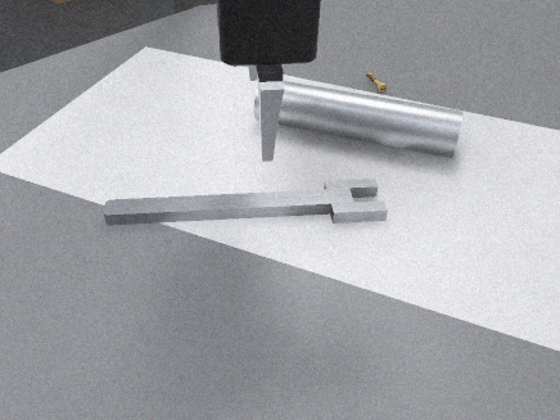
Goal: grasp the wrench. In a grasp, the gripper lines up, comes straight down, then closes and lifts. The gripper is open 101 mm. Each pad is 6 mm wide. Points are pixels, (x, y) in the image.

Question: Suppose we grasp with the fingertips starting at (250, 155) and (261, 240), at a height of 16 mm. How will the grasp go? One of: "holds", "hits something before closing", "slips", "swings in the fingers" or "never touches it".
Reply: never touches it
